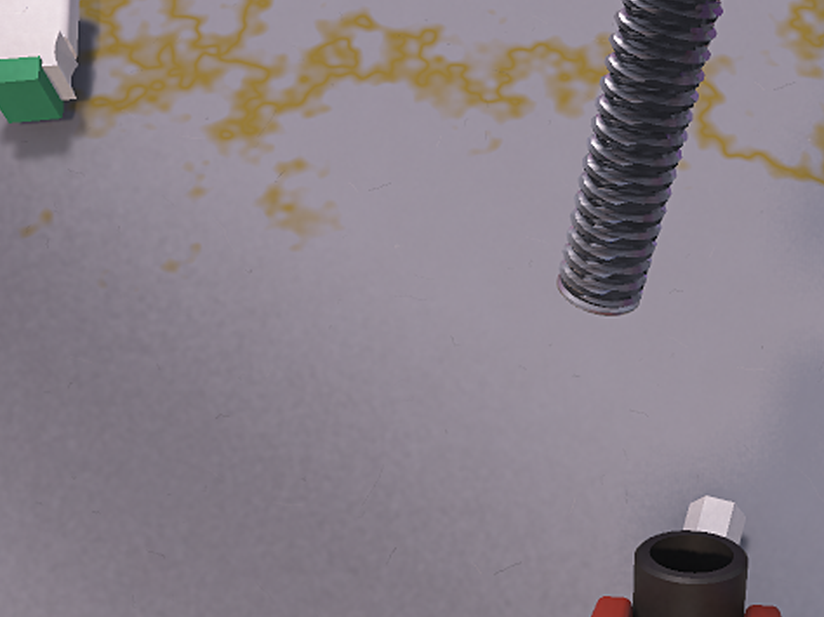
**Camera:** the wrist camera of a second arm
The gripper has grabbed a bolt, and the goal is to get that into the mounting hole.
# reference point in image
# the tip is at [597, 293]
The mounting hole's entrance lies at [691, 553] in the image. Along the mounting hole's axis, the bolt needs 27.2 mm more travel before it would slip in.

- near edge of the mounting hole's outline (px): [692, 573]
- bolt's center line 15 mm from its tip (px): [637, 134]
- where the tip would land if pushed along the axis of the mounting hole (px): [594, 561]
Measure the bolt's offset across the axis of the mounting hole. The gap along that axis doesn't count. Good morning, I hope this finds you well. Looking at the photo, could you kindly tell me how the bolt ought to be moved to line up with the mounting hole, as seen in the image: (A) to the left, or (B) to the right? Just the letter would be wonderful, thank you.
B
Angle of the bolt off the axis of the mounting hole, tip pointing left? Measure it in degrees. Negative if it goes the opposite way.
13
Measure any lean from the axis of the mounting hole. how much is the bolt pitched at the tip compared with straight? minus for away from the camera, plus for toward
-16°
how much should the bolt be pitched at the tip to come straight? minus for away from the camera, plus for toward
+16°
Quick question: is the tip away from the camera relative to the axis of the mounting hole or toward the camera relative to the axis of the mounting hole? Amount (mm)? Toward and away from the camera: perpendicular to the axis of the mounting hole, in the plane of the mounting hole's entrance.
2.7 mm toward
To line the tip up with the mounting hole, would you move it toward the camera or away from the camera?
away
